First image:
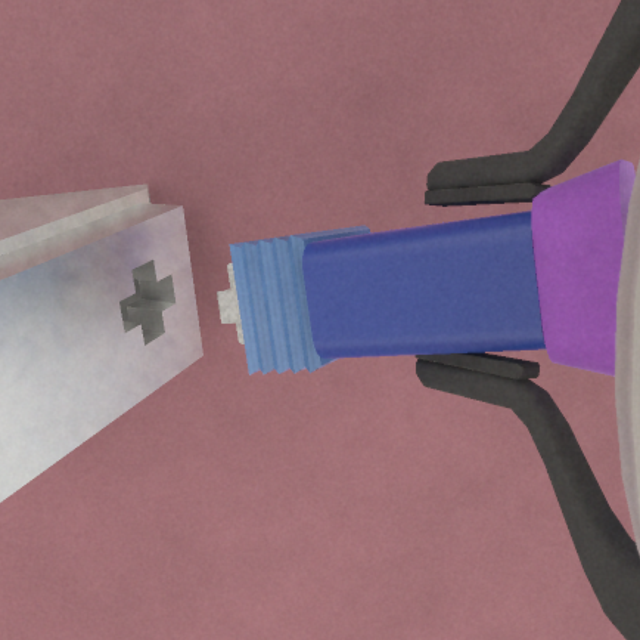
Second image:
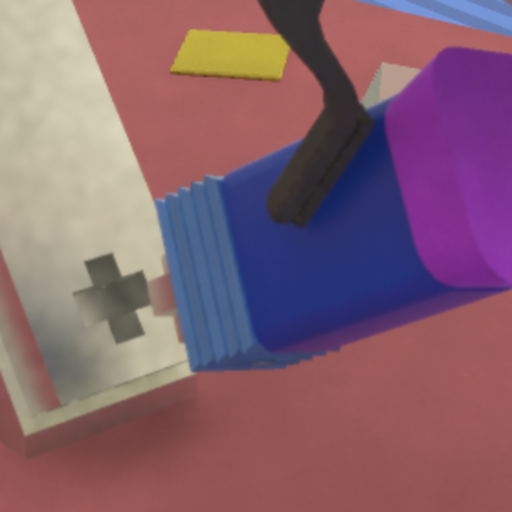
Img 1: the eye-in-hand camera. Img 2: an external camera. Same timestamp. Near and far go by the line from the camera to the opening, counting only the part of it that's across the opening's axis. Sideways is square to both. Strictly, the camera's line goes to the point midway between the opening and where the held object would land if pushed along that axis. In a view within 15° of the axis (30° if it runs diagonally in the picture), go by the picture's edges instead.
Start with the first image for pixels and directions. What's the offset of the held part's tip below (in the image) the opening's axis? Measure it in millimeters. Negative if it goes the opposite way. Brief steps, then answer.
Tip at (241, 301), opening at (149, 302)
Gap along the axis ≈ 16.8 mm
Pushed straight in, it lands at (166, 291)
Its miss has a component of 13.4 px toward the top of the picture
Scale that way ≈ 5.42 px/mm
Offset = 13.4 / 5.42 = 2.5 mm
So: -2.5
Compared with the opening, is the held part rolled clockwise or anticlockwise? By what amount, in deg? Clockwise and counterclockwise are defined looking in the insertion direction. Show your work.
Across its tip, its midline runs from (235, 263) to (246, 339)
Matched to the opening, that would run from (231, 265) to (251, 336)
So it's rolled about 13° clockwise
So: clockwise, 13°
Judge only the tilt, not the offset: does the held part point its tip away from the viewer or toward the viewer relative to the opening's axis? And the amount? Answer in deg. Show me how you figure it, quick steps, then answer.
If it were straight, the held part would be seen about 58° from end-on
It's seen about 55° from end-on
Its rear end leans 58 - 55 = 3° toward the viewer, so its tip points away from the viewer
So: away, 3°
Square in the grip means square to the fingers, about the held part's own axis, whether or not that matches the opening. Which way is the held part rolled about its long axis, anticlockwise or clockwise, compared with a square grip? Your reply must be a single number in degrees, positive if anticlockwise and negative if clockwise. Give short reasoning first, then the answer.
Across its tip, its midline runs from (235, 263) to (246, 339)
Square in the fingers, that would run from (238, 263) to (244, 339)
So it's rolled about 7° anticlockwise
So: +7
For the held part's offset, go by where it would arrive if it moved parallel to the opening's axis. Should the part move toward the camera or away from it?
toward
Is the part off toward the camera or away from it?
away
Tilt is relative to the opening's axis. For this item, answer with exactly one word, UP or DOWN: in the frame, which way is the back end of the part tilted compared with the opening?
UP
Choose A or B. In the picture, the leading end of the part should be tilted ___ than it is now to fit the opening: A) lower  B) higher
B
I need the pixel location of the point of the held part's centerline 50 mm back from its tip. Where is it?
(534, 273)
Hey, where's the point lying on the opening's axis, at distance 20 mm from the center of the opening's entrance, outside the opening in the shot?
(241, 316)
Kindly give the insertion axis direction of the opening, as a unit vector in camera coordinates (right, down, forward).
[-0.88, -0.12, 0.47]
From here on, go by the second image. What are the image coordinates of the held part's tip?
(181, 299)
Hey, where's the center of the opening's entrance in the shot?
(114, 298)
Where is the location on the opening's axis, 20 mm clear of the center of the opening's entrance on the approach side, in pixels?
(178, 264)
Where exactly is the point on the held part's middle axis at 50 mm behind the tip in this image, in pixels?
(437, 198)
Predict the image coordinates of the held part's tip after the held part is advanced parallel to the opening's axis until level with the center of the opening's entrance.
(127, 326)
